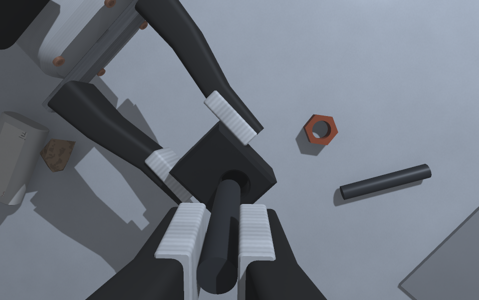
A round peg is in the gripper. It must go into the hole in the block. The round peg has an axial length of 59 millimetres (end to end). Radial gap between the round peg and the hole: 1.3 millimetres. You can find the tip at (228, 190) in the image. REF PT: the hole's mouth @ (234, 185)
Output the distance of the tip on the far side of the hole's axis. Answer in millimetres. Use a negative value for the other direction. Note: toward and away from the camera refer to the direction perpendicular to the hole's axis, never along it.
2
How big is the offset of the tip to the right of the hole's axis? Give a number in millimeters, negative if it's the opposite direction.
-2
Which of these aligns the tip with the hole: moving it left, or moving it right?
Right
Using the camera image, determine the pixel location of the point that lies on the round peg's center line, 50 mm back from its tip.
(219, 255)
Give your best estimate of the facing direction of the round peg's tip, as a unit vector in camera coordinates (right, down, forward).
[0.01, -0.21, 0.98]
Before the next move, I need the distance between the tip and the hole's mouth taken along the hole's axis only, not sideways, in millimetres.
2 mm
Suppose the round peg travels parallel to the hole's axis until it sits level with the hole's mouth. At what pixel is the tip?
(229, 188)
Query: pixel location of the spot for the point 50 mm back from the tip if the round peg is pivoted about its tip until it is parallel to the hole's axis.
(220, 255)
